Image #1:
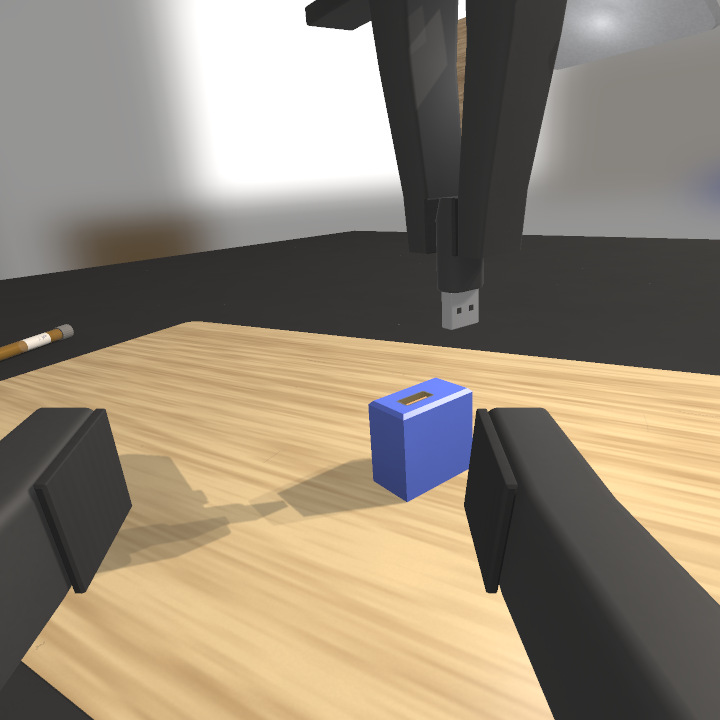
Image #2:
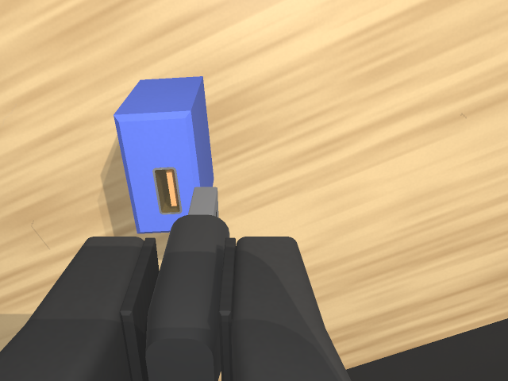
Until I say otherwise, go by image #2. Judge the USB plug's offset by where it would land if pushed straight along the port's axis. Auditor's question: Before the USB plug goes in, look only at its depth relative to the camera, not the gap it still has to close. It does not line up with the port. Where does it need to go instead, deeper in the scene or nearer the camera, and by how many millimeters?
Deeper in the scene, 12 mm
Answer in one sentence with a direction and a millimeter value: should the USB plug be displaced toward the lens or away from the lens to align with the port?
It should be displaced 12 mm away from the lens.
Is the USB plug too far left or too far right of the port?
right
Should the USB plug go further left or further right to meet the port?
left
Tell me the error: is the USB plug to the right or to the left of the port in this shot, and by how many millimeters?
To the right, 10 millimeters
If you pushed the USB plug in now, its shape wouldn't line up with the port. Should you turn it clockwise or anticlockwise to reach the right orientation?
Turn it anticlockwise.
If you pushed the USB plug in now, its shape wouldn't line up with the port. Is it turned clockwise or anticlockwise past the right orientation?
It's turned clockwise past it.
